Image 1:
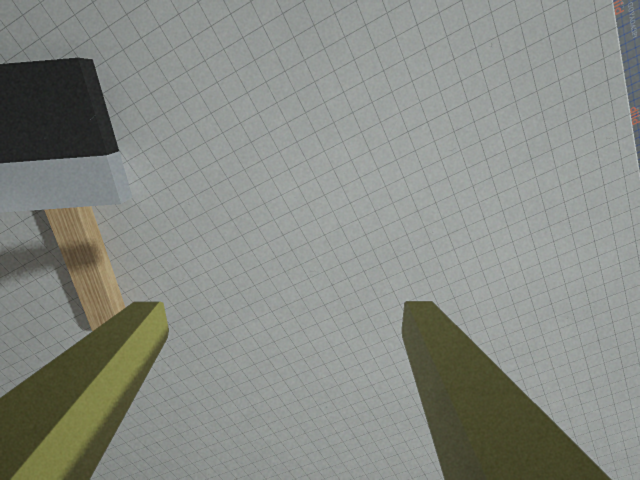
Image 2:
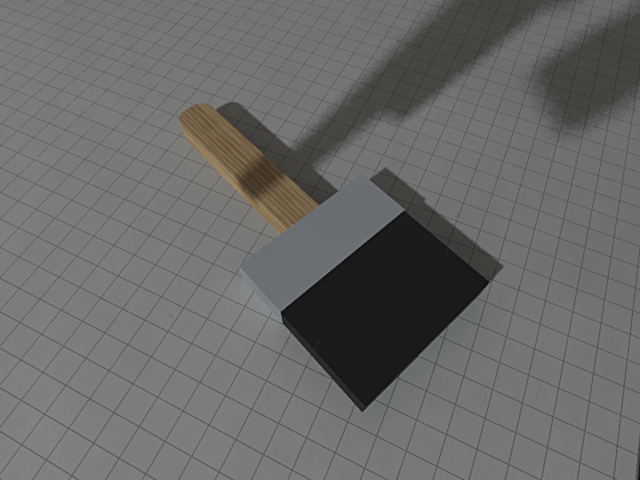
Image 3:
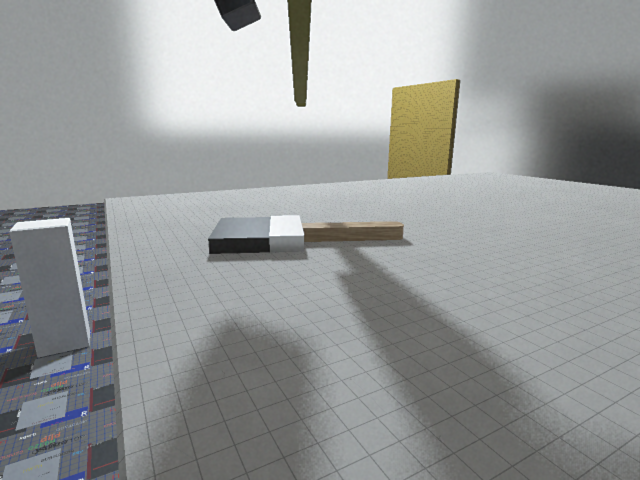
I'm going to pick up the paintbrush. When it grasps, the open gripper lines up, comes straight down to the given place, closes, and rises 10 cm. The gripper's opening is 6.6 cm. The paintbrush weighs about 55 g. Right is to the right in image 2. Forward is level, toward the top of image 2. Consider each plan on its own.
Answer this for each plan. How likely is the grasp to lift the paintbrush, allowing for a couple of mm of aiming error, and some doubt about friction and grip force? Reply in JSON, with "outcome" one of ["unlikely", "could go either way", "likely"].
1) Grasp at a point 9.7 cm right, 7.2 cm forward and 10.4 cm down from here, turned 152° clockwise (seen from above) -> {"outcome": "could go either way"}
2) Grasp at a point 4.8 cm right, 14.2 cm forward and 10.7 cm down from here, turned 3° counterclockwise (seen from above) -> {"outcome": "likely"}
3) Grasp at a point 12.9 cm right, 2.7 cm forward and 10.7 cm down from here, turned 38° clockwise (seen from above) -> {"outcome": "unlikely"}
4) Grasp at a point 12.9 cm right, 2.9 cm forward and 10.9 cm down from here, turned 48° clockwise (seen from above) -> {"outcome": "unlikely"}
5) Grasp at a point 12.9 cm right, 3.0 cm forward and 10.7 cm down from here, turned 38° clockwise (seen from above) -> {"outcome": "unlikely"}
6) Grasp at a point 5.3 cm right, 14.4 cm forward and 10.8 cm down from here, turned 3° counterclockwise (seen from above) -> {"outcome": "likely"}
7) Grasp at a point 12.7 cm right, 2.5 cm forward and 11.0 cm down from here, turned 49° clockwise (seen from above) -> {"outcome": "unlikely"}
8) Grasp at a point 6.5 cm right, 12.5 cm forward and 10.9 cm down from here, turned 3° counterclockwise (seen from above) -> {"outcome": "likely"}
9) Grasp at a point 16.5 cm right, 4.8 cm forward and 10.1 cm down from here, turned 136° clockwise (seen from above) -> {"outcome": "unlikely"}
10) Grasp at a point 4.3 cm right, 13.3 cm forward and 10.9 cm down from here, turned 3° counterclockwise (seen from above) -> {"outcome": "likely"}
